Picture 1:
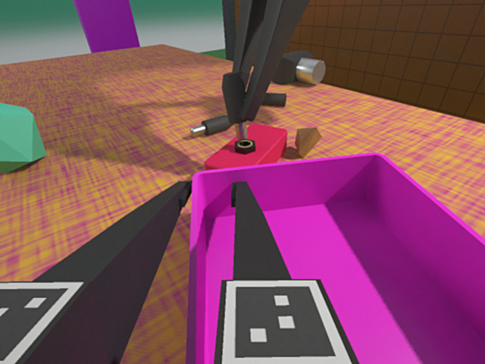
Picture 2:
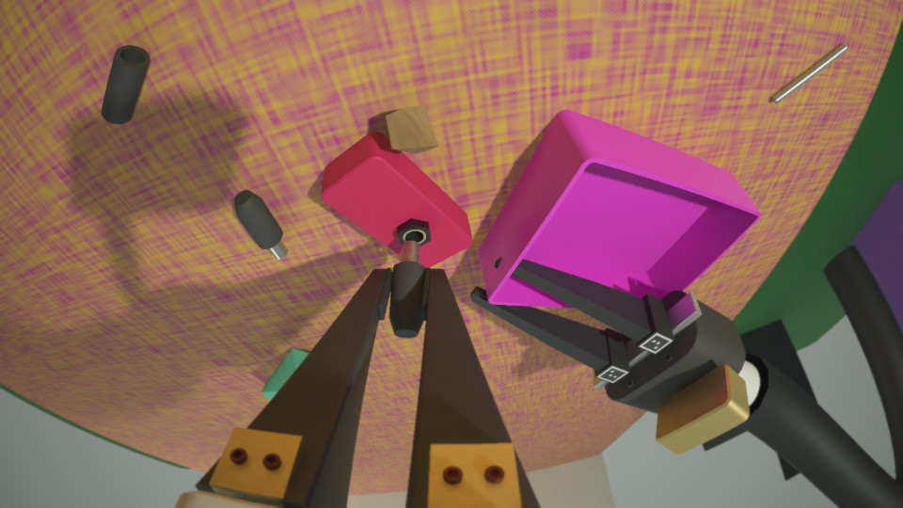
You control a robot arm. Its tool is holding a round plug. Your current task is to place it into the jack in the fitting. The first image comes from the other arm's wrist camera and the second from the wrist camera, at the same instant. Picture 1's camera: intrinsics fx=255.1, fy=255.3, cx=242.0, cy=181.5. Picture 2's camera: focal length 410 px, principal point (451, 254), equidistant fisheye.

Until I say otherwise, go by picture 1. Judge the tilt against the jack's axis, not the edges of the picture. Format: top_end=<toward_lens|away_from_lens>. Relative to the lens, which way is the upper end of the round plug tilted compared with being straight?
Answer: top_end=away_from_lens
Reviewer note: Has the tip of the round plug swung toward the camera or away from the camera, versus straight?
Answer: The tip has swung 5° toward the camera.
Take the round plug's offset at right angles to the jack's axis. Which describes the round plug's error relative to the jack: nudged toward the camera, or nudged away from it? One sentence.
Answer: It's nudged away from the camera.
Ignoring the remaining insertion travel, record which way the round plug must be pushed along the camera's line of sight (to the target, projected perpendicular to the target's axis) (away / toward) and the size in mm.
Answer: Toward, 1.3 mm
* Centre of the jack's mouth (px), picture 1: (244, 143)
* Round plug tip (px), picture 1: (242, 139)
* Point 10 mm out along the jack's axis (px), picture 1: (244, 130)
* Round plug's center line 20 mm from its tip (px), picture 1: (237, 111)
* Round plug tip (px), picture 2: (411, 243)
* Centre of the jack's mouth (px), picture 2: (414, 237)
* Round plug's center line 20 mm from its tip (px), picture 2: (408, 282)
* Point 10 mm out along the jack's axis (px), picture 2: (416, 254)
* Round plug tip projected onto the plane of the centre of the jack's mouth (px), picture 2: (410, 238)
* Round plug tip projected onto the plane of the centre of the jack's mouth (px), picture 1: (243, 143)
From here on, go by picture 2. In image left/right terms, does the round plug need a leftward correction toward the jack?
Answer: No
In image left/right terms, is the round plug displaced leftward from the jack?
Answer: Yes
